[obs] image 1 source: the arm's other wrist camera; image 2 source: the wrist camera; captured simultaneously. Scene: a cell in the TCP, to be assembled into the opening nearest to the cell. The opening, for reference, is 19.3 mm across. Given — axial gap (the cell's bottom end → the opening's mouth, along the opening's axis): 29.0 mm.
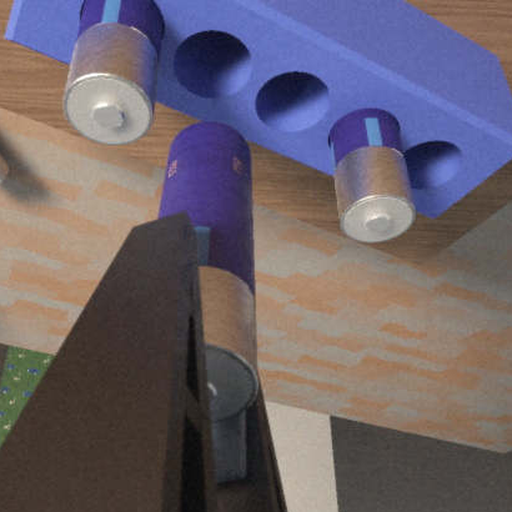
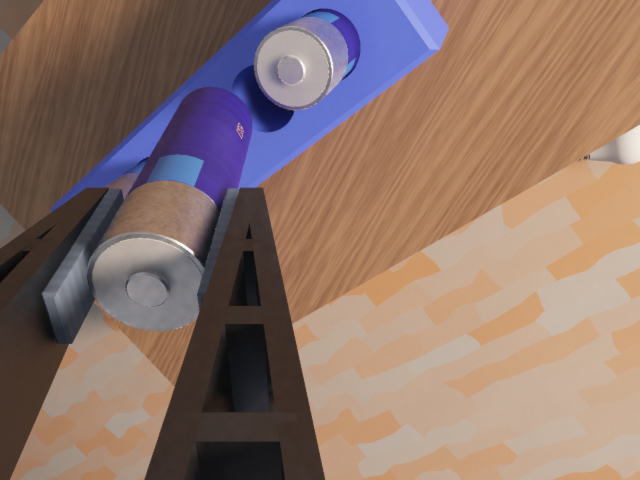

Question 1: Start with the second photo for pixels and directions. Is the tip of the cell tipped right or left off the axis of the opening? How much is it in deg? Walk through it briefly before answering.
Tip at (214, 123)
50 mm back along its center line: (170, 232)
If it were straight, that would be at (95, 205)
The difference has a component of 66.1 px right
At about 5.38 px/mm, that's 66.1 / 5.38 = 12.3 mm
Its back end leans asin(12.3 / 50) = 14° that way, so its tip points left
Final answer: 14 degrees left
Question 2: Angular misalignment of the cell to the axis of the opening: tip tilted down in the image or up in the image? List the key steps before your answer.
Tip at (214, 123)
50 mm back along its center line: (170, 232)
If it were straight, that would be at (95, 205)
The difference has a component of 23.7 px down in the image
At about 5.43 px/mm, that's 23.7 / 5.43 = 4.4 mm
Its back end leans asin(4.4 / 50) = 5° that way, so its tip points up in the image
Final answer: Up
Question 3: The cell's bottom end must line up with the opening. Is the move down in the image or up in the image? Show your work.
Tip at (214, 123), opening at (263, 99)
Gap along the axis ≈ 29.0 mm
Pushed straight in, it lands at (255, 95)
Its miss has a component of 3.6 px up in the image
Scale that way ≈ 3.54 px/mm
Offset = 3.6 / 3.54 = 1.0 mm
Final answer: Down
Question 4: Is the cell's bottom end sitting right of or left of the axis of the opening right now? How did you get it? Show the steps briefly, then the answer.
Tip at (214, 123), opening at (263, 99)
Gap along the axis ≈ 29.0 mm
Pushed straight in, it lands at (255, 95)
Its miss has a component of 7.2 px left
Scale that way ≈ 3.36 px/mm
Offset = 7.2 / 3.36 = 2.1 mm
Final answer: Left
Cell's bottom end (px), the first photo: (209, 159)
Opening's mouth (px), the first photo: (212, 66)
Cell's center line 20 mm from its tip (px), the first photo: (206, 210)
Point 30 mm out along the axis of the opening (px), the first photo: (210, 154)
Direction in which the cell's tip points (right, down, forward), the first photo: [0.03, -0.67, 0.74]
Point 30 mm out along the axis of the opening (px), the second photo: (221, 129)
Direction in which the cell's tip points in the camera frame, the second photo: [0.00, -0.53, 0.84]
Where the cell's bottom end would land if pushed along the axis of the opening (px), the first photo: (212, 74)
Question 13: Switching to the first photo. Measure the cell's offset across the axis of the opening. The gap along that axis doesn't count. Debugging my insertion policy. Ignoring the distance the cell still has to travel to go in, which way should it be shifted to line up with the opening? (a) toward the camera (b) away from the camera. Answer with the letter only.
a
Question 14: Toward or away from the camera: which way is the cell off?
Away from the camera
